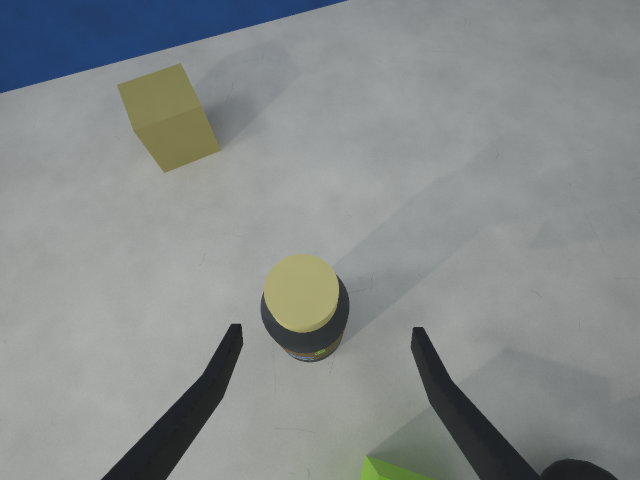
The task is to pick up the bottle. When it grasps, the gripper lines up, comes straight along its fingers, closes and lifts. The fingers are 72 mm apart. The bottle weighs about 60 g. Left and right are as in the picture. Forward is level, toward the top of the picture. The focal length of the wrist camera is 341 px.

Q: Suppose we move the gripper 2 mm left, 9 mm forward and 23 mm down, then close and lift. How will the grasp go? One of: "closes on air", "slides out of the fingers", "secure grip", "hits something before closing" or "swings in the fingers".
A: secure grip

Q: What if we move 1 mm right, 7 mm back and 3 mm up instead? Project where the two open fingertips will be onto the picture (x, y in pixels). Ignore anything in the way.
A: [242, 350] and [418, 354]

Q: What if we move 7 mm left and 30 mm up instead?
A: [201, 321] and [410, 325]
